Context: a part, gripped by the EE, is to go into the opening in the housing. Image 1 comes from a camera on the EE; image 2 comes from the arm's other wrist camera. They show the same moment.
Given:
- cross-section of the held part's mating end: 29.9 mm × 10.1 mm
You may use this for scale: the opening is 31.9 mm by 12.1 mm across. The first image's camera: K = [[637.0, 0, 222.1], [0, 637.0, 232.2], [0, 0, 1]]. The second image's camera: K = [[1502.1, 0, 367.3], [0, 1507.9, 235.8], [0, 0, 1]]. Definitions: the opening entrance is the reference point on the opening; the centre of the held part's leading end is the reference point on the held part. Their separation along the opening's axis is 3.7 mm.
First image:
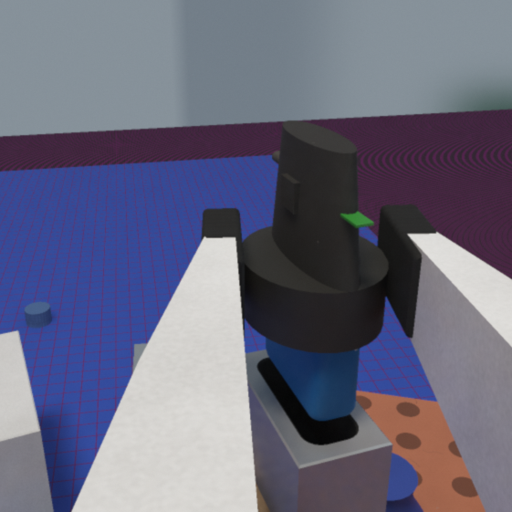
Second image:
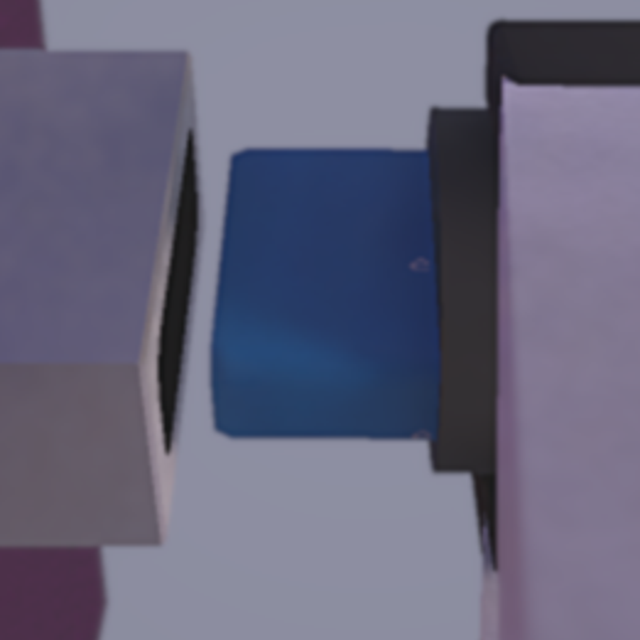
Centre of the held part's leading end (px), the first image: (306, 378)
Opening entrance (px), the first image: (304, 394)
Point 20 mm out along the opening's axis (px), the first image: (307, 317)
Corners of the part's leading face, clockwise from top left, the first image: (264, 349), (300, 342), (356, 413), (314, 423)
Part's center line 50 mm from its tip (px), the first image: (315, 164)
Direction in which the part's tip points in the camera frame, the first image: [0.02, 0.92, 0.39]
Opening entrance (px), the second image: (180, 281)
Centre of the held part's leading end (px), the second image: (223, 284)
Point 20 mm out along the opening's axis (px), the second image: (411, 282)
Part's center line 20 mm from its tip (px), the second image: (453, 285)
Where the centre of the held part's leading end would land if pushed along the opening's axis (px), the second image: (181, 284)
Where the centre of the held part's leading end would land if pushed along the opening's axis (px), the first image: (306, 392)

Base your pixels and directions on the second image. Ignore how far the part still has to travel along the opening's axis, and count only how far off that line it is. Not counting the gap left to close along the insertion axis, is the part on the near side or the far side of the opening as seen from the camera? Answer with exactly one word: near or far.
far

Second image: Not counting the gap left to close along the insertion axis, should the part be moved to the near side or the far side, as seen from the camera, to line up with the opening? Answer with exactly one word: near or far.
near

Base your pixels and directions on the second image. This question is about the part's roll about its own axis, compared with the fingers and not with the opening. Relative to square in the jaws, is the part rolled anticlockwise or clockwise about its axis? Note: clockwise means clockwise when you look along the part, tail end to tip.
Anticlockwise
